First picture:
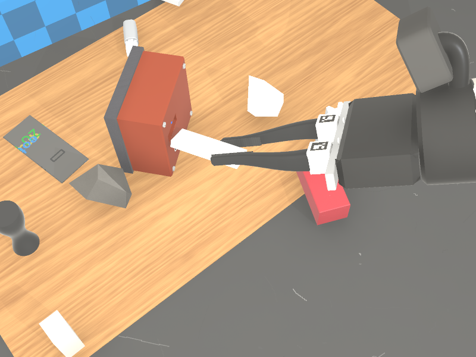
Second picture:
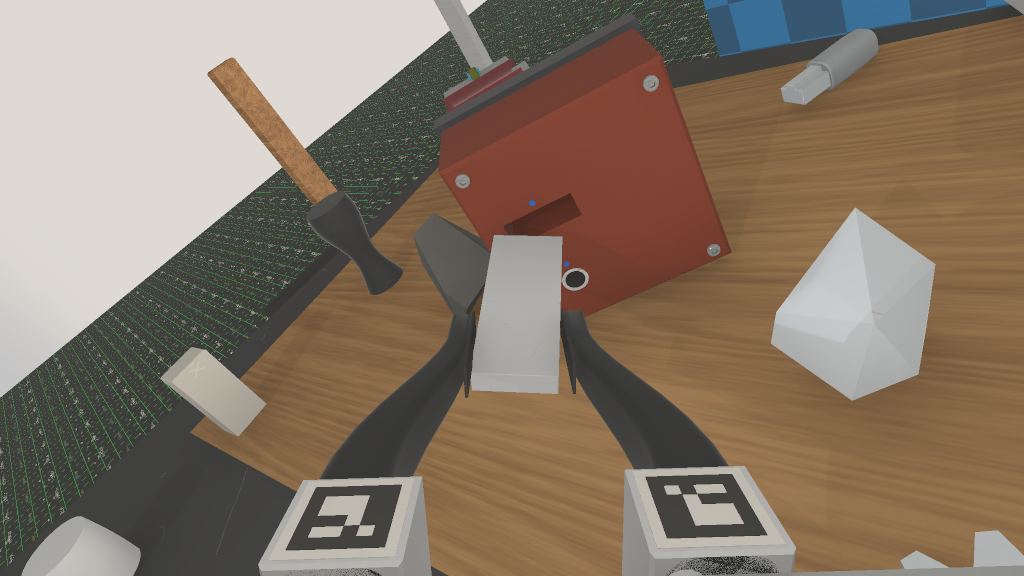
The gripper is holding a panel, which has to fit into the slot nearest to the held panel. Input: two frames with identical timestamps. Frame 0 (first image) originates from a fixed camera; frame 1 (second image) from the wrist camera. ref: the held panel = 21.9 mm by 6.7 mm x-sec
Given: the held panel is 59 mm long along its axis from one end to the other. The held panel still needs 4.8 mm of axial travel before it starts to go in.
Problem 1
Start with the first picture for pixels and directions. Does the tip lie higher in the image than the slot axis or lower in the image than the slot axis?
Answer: Lower
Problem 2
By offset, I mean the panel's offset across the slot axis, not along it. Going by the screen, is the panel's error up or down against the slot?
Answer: The error is down on the screen.
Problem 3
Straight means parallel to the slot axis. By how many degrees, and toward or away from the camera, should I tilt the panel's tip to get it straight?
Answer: 5 degrees, toward the camera.
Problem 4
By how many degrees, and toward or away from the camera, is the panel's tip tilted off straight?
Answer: 5 degrees, away from the camera.
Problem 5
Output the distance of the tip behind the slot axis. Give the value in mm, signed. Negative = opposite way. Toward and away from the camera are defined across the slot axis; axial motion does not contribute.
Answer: -1.7
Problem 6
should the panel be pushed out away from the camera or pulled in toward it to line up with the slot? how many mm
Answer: pushed out away from the camera, 1.7 mm
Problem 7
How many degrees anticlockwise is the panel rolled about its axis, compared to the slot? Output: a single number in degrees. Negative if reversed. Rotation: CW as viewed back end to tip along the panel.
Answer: -26
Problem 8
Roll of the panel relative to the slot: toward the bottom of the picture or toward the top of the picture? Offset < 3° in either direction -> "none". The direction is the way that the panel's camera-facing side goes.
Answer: Up
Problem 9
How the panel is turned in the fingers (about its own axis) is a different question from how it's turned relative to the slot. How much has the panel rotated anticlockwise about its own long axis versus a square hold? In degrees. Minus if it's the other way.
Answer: 0
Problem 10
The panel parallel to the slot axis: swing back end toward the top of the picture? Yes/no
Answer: Yes
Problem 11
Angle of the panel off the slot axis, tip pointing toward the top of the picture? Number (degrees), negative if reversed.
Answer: 9
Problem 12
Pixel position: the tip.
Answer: (176, 137)
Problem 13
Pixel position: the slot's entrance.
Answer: (172, 127)
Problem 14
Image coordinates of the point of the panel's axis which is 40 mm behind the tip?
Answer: (220, 152)
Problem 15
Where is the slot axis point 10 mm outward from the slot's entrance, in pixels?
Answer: (184, 129)
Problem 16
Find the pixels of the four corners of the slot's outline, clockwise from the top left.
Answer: (175, 113), (176, 119), (169, 142), (167, 136)
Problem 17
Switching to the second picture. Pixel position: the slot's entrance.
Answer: (542, 220)
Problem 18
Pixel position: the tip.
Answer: (528, 243)
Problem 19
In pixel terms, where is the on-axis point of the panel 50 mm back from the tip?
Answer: (516, 357)
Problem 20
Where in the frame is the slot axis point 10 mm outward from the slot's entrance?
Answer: (545, 236)
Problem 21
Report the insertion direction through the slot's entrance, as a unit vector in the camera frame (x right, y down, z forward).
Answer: [-0.07, -0.57, 0.82]
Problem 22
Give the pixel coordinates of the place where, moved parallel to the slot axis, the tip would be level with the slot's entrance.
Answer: (526, 236)
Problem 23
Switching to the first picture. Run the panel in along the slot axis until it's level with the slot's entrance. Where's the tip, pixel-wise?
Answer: (170, 136)
